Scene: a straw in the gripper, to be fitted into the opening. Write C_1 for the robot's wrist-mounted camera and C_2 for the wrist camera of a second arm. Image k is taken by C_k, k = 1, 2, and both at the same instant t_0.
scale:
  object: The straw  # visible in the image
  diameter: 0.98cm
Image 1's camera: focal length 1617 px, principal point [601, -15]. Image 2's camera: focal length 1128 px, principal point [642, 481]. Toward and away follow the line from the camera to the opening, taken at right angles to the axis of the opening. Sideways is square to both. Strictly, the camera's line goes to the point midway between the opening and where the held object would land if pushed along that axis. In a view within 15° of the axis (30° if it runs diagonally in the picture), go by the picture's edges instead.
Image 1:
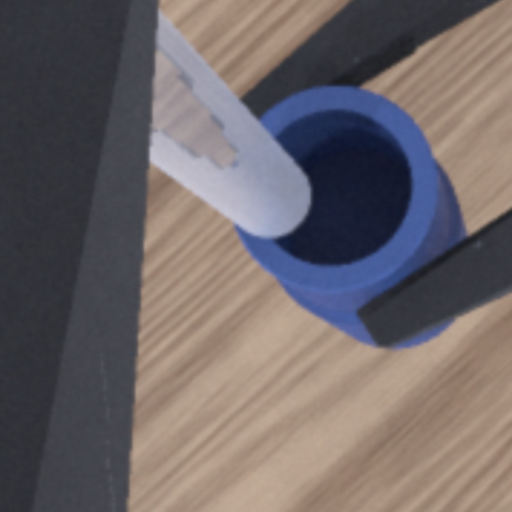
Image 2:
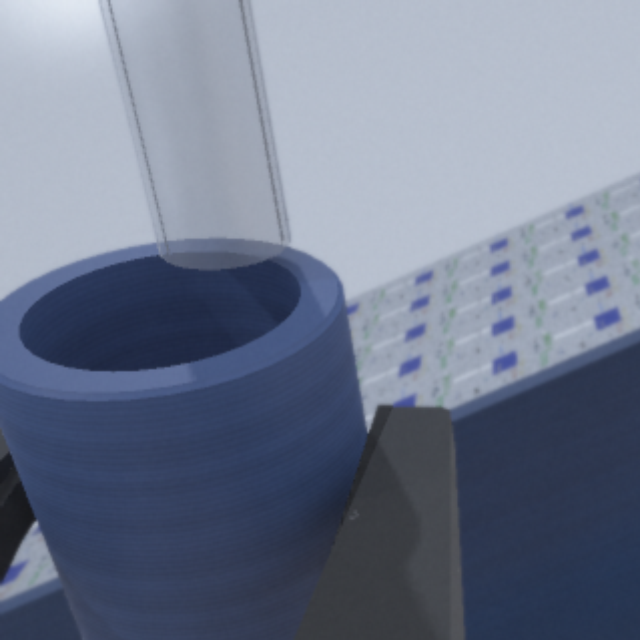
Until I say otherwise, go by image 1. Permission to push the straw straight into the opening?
No. Move the straw 7.3 mm to the right. Then guide it straight in.
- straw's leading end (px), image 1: [270, 197]
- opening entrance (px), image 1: [333, 186]
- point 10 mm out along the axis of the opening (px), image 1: [323, 174]
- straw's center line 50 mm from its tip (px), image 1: [180, 115]
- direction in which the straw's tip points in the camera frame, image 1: [-0.03, 0.28, 0.96]
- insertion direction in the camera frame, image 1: [-0.05, 0.27, 0.96]
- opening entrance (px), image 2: [164, 305]
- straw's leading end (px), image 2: [226, 243]
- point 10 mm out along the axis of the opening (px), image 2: [128, 172]
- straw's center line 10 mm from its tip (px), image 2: [199, 113]
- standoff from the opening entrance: 1.9 mm
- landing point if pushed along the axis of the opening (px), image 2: [231, 265]
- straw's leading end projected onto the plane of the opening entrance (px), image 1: [272, 199]
